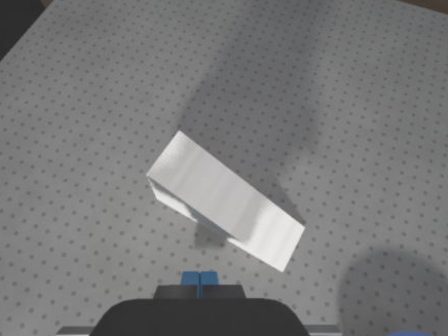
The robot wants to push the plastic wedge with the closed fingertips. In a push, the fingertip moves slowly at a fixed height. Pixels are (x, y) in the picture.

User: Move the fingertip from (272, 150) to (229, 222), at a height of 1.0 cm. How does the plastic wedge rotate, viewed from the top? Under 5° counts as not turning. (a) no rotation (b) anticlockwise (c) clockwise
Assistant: c
